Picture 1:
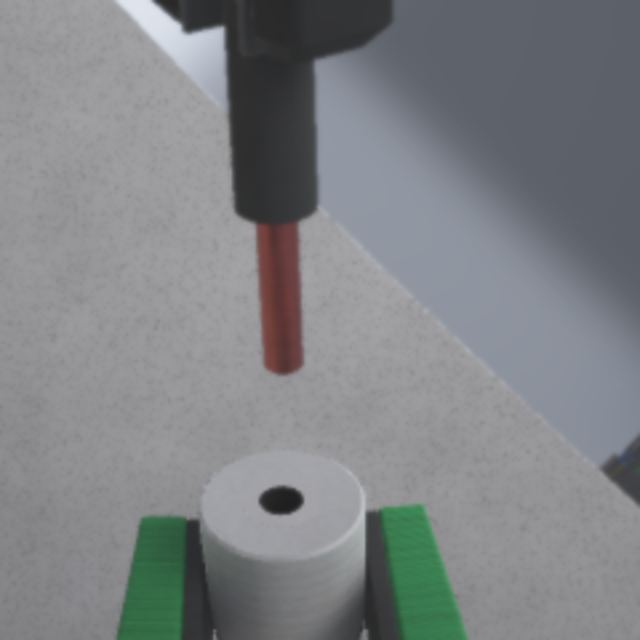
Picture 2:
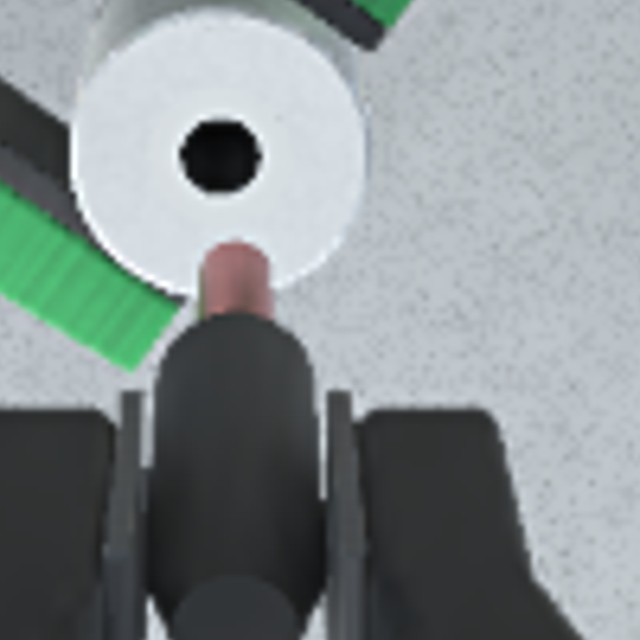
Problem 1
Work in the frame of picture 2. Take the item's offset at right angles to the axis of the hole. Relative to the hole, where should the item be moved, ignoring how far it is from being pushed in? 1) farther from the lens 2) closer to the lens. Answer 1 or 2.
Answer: 2

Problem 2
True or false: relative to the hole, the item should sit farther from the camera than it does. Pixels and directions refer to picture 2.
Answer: False

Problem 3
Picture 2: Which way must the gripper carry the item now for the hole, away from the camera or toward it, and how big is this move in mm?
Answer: Toward the camera, 2 mm.

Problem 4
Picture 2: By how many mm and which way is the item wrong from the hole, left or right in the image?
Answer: 1 mm right

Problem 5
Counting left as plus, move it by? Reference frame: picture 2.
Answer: 1 mm
